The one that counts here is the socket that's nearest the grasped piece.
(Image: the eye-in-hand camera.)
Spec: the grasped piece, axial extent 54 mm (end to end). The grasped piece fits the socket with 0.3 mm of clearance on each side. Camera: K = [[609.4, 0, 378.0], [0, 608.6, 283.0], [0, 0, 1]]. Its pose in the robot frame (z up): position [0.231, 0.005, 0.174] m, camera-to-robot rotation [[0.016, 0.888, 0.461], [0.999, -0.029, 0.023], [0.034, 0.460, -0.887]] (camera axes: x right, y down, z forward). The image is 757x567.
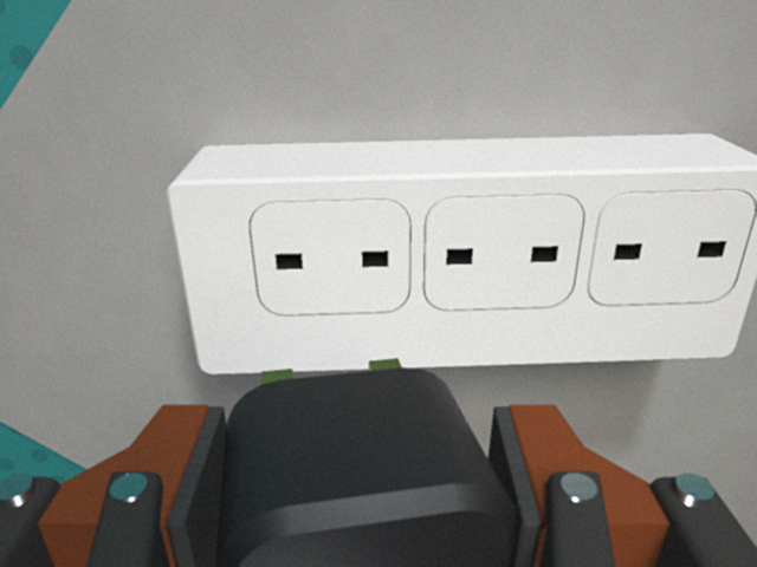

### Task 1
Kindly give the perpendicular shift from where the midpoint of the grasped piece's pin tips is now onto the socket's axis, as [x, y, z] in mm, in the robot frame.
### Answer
[-8.2, -0.6, 0.0]
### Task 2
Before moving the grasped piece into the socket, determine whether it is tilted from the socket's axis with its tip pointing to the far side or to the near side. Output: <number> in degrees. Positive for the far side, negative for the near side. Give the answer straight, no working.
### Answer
7
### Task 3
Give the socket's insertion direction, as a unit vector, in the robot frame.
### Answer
[0.00, 0.00, -1.00]
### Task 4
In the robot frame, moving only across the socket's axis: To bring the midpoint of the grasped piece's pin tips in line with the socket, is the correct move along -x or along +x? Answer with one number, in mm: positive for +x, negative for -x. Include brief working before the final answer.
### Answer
Move right ≈ -1.5 mm, along [0.11, 0.99, 0.00]
Move to the far side ≈ -8.1 mm, along [0.99, -0.11, 0.00]
x: -1.5 × 0.11 + -8.1 × 0.99 = -8.2 mm
=> -8.2
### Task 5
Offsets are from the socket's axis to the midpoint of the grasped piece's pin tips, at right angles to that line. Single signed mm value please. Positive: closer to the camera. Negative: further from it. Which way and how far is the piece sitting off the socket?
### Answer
-8.1
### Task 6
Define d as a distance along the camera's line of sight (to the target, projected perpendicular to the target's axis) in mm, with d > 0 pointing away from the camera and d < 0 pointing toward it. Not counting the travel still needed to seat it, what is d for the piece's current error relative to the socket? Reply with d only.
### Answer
8.1
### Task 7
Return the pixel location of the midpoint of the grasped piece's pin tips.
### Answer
(331, 371)
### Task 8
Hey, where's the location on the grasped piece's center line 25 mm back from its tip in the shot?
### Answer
(347, 444)
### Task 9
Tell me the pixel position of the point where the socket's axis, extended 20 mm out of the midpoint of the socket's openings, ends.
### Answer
(329, 297)
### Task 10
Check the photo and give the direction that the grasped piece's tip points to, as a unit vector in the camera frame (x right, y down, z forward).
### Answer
[-0.18, -0.36, 0.91]
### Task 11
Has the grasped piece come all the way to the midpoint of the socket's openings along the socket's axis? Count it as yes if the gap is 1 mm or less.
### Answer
No
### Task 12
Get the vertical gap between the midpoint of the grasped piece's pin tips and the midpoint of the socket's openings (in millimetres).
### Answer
37.1 mm
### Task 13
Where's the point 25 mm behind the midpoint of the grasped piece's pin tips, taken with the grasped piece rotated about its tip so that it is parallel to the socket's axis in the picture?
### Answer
(325, 457)
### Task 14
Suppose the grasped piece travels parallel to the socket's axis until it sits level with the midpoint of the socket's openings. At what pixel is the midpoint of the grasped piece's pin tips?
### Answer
(336, 288)
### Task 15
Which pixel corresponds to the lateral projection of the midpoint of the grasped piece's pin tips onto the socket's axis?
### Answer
(326, 338)
